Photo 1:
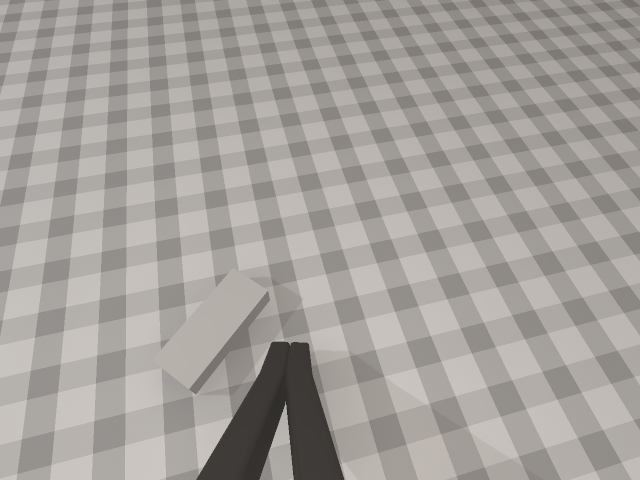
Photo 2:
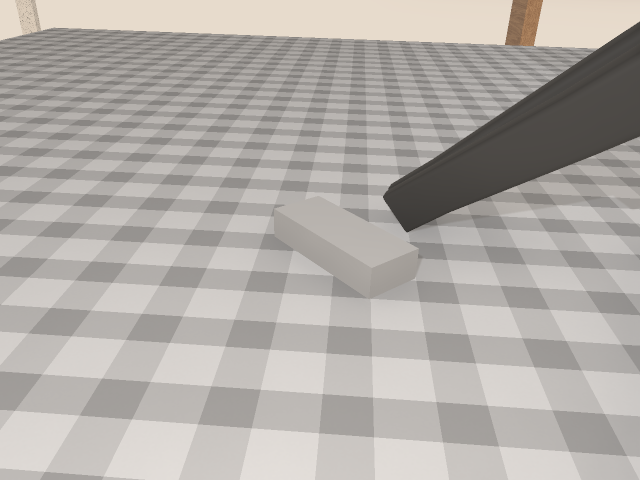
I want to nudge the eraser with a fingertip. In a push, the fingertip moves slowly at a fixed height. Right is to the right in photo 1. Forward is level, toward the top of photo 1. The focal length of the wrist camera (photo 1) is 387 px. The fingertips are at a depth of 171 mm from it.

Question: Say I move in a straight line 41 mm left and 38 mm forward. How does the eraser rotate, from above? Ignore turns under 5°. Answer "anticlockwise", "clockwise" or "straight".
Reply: anticlockwise

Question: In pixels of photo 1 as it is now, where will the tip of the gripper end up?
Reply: [209, 279]
